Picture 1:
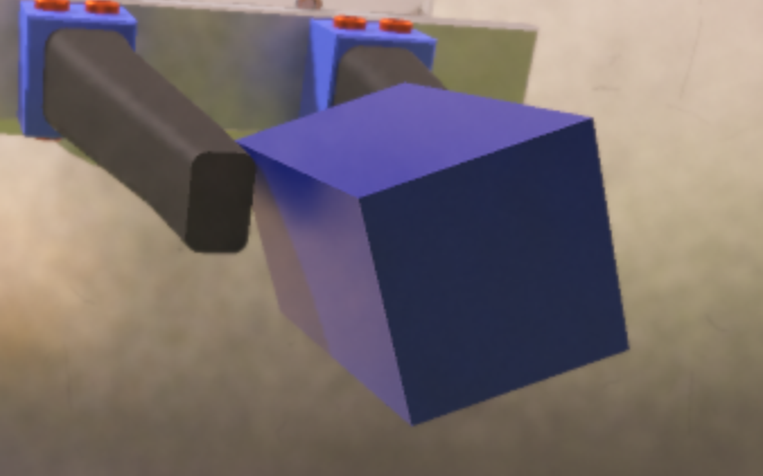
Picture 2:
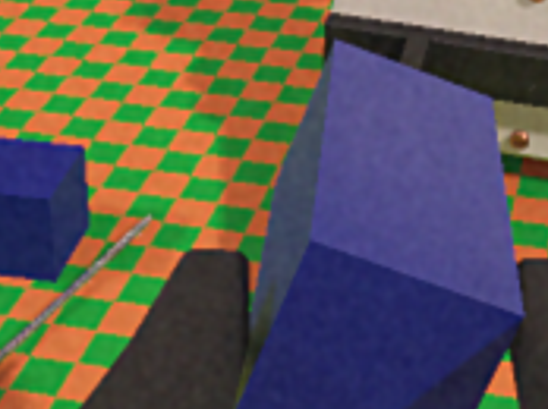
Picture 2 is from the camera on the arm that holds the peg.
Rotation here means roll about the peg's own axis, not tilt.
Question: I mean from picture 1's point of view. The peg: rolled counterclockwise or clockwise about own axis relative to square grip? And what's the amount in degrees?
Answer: counterclockwise, 20°
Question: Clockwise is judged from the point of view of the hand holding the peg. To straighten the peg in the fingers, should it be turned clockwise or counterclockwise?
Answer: counterclockwise
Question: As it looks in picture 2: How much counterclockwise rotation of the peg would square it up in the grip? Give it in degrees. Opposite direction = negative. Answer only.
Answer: 20
